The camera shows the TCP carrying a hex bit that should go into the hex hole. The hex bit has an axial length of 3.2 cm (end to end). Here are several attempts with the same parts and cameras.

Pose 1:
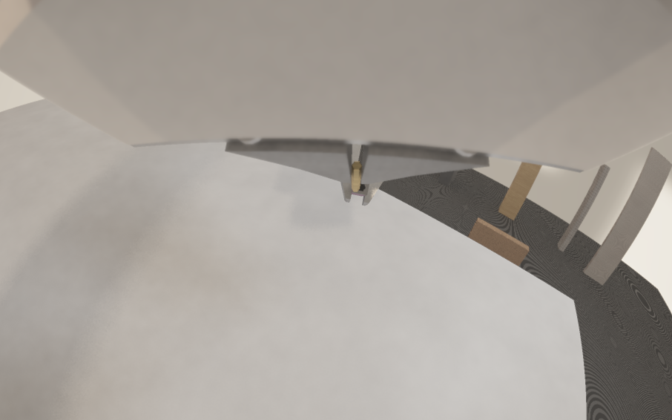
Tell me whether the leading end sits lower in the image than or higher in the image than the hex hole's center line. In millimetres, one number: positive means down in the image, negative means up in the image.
1

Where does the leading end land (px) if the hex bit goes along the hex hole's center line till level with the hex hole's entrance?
(354, 189)

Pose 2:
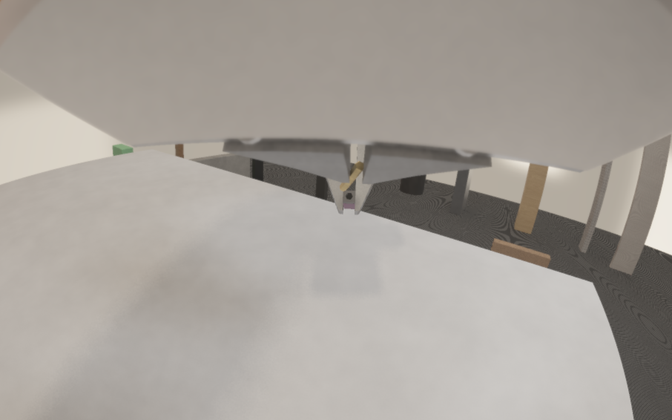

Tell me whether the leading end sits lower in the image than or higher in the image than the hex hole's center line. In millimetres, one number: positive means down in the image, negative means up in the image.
2

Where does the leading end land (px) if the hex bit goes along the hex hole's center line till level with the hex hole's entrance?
(344, 199)
